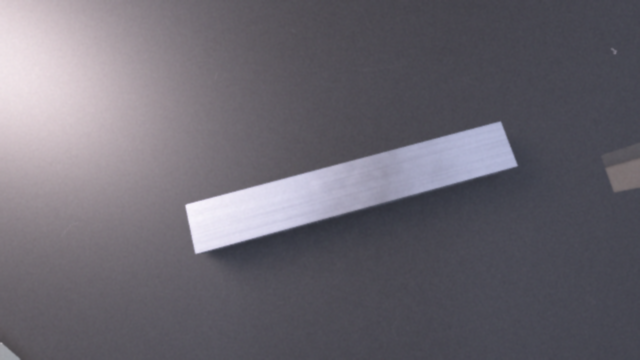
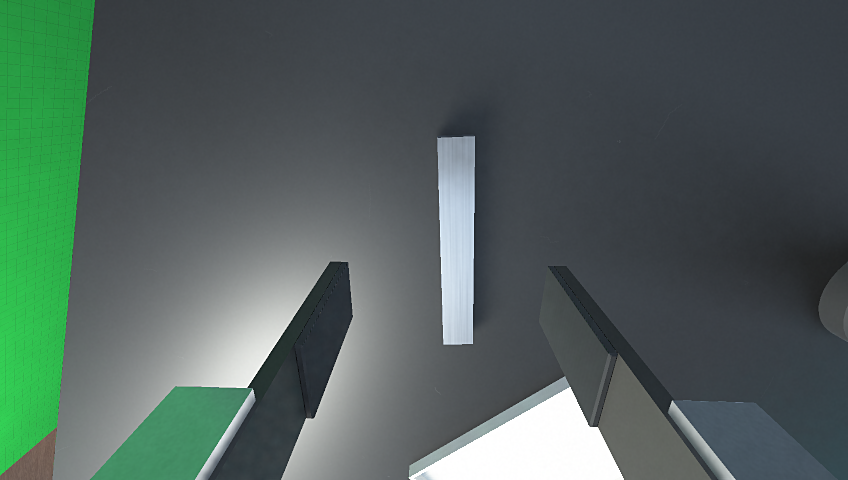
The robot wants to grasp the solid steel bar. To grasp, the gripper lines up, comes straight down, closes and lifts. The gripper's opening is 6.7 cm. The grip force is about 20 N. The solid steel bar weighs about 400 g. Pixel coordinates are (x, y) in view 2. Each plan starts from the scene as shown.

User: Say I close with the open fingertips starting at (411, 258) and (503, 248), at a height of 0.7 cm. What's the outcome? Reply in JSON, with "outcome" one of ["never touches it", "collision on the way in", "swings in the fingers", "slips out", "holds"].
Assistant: {"outcome": "holds"}

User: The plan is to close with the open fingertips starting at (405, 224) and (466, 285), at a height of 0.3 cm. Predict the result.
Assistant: A finger hits the solid steel bar on the way in.

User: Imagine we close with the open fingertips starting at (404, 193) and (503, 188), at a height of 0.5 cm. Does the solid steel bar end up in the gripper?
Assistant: Yes.
